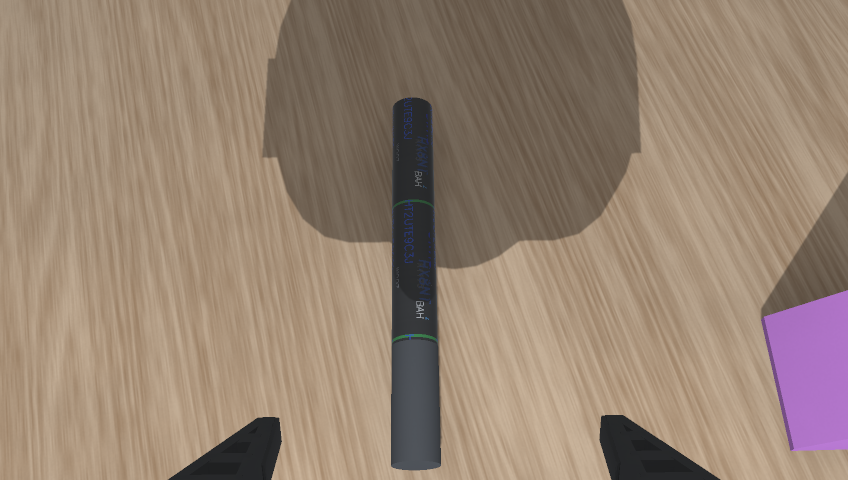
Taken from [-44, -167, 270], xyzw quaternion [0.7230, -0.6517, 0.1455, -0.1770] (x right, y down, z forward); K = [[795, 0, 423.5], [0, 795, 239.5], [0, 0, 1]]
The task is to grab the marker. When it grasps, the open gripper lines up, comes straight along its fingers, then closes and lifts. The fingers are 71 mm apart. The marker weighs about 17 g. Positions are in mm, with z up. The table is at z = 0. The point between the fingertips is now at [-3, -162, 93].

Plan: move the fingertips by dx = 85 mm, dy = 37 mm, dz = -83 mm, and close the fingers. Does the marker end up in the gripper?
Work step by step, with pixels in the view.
Open fingertips: [266, 239] and [460, 237]
Their height above the table: 11 mm
Way in: clear.
The fingers overlap it by 12 mm from their tips.
Width at the pads: 16 mm
Once gripped, the pads press on it about 20° from head-on.
Weight: about 17 g
Center of mass: [414, 269]
The pads can hold that.
Answer: Yes.
